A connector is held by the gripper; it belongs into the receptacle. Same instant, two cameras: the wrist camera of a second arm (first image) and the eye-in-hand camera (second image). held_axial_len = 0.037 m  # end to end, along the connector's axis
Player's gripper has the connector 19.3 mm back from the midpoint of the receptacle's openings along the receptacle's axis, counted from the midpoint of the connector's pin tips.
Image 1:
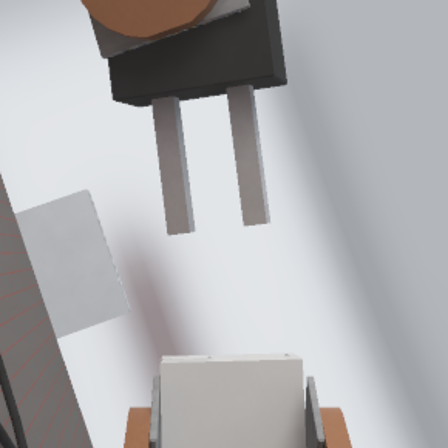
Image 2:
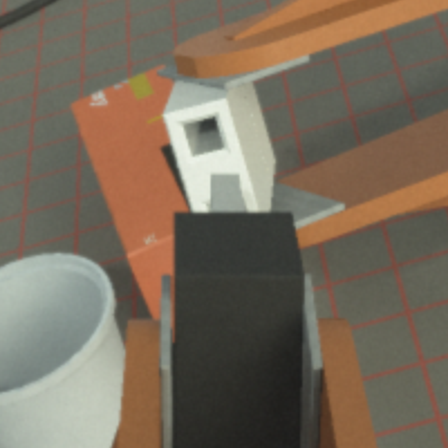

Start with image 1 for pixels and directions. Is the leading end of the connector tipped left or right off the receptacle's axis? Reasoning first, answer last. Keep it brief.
Leading end at [219, 229]
30 mm back along its center line: [195, 37]
If it were straight, that would be at [213, 39]
The difference has a component of 18.3 px left
At about 6.37 px/mm, that's 18.3 / 6.37 = 2.9 mm
Its back end leans asin(2.9 / 30) = 6° that way, so its leading end points right
So: right

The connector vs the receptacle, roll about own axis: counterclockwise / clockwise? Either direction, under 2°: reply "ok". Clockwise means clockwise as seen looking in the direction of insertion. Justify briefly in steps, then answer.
Across its leading end, its midline runs from [170, 235] to [268, 223]
Matched to the receptacle, that would run from [168, 235] to [269, 222]
So it's rolled about 17° clockwise
So: clockwise

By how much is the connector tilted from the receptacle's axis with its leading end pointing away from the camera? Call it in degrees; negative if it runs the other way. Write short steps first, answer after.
If it were straight, the connector would be seen about 94° from end-on
It's seen about 89° from end-on
Its back end leans 94 - 89 = 5° towards the camera, so its leading end points away from the camera
So: +5

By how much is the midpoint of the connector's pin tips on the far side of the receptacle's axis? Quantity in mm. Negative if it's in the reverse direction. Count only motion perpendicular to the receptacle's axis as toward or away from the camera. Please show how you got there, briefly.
Image 1: leading end at [219, 229], receptacle at [229, 356]
Image 2: leading end at [224, 231], receptacle at [215, 178]
Let g be the gap along the axis, d the offset away from image 1's camera, and s the offset to the right in image 1
s ≈ -1.0 mm
In image 1 it looks 19.1 mm out along the axis: 1.0 g + 0.07 d = 19.1
In image 2 it looks 2.7 mm across the axis (right is positive): -0.91 d - 0.41 s = 2.7
Solving: g = 19.3 mm, d = -2.5 mm
So: -2.5

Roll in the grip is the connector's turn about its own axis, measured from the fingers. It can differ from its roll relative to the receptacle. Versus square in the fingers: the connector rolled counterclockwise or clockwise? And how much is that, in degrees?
0°

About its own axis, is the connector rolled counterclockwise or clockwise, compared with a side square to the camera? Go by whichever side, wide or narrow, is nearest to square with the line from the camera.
clockwise
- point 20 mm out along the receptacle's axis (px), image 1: [225, 225]
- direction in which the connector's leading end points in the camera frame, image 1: [0.12, 0.99, -0.06]
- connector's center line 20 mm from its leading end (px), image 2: [230, 308]
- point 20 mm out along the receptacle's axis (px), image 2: [203, 229]
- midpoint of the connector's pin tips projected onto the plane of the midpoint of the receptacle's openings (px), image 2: [233, 181]
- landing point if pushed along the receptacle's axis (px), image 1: [222, 357]

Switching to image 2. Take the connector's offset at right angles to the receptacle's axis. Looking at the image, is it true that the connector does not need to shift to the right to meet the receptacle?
Yes

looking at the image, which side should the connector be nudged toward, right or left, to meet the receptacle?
left
